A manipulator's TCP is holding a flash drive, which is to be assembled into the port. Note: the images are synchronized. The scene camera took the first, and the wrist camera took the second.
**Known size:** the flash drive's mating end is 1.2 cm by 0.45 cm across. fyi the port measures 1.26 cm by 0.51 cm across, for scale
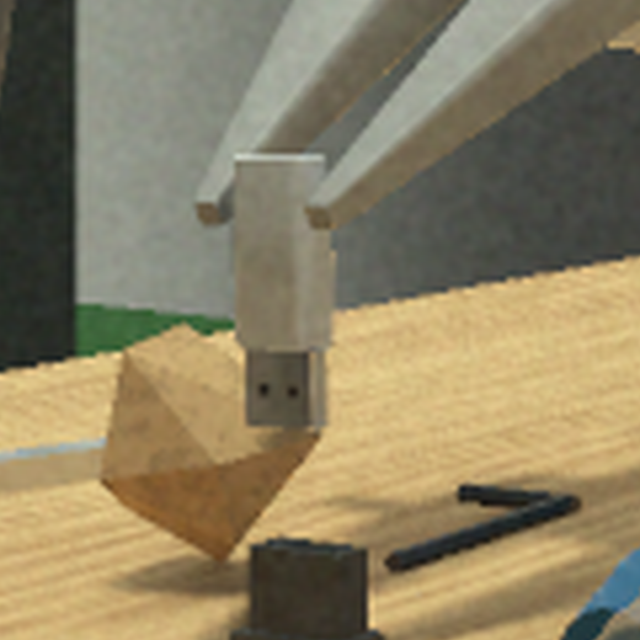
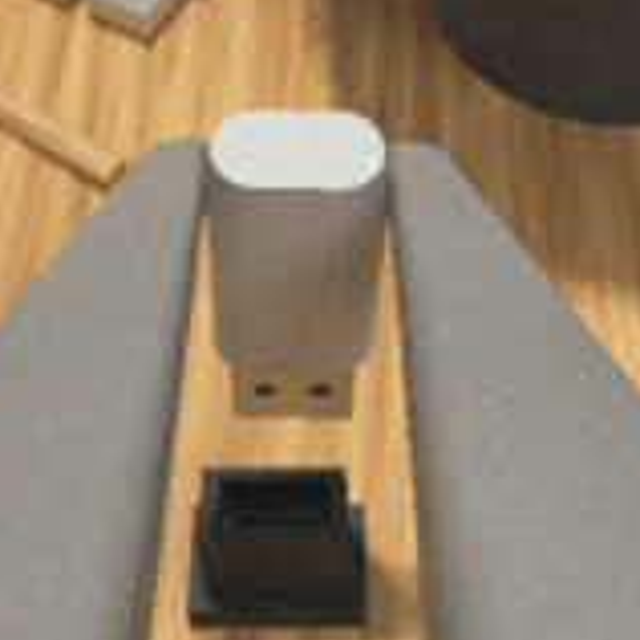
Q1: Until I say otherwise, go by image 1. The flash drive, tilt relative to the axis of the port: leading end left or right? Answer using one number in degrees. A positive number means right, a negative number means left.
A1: 2
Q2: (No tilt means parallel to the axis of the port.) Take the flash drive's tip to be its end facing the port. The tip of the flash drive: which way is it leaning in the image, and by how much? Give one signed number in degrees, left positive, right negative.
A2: -2°
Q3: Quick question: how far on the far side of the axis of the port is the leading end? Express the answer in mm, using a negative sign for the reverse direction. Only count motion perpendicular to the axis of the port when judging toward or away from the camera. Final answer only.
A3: 0
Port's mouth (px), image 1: [309, 546]
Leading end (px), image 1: [287, 427]
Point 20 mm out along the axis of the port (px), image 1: [309, 414]
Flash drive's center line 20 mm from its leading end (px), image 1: [283, 294]
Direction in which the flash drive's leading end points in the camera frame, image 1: [0.02, 1.00, 0.08]
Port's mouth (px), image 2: [273, 503]
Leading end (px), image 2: [293, 399]
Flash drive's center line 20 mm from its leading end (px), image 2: [295, 287]
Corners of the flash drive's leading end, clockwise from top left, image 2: [234, 378], [352, 380], [353, 420], [232, 418]
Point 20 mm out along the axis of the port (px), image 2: [264, 408]
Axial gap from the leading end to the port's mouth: 18 mm
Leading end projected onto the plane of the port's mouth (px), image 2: [298, 485]
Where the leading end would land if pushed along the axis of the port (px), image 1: [286, 546]
